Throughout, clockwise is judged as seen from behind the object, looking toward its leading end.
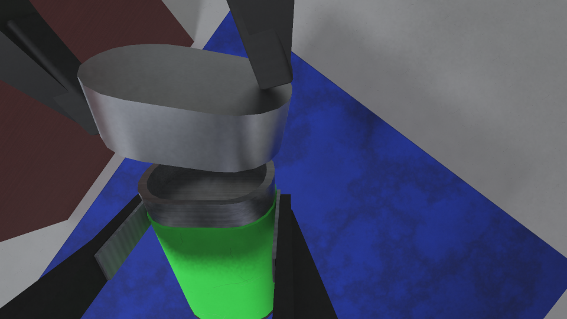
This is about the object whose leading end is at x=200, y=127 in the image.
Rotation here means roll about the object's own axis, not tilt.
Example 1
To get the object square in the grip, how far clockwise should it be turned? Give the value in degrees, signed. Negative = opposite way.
-1
